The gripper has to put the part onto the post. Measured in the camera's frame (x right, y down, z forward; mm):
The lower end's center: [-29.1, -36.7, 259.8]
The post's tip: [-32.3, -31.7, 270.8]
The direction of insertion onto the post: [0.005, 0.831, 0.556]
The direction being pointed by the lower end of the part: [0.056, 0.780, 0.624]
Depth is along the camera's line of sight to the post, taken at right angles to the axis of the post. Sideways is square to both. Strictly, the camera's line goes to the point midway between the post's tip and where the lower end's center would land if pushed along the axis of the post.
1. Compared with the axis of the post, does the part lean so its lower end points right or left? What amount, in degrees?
4° right
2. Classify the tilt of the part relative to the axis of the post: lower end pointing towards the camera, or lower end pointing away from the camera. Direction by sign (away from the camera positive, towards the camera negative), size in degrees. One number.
4
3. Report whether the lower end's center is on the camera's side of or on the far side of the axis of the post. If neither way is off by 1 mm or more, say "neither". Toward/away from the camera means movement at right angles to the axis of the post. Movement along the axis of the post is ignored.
camera's side
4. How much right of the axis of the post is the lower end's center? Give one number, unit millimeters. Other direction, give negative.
2.4
